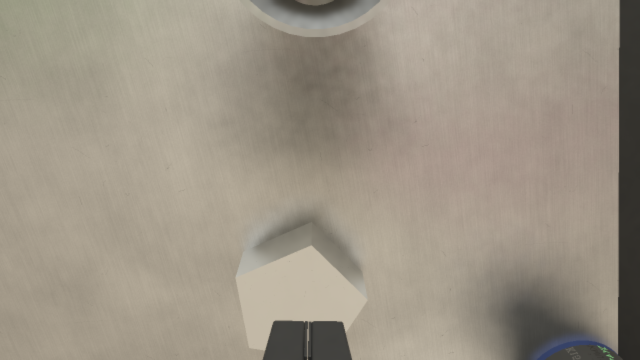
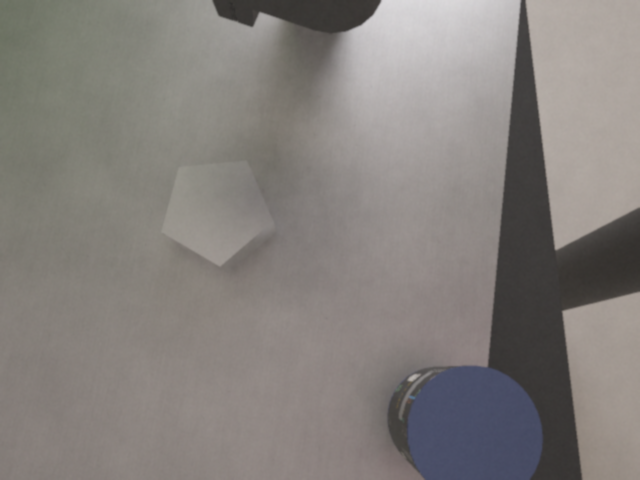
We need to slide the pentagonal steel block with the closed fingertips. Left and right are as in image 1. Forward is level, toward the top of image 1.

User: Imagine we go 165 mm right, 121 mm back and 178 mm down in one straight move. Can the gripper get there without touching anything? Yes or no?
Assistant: No
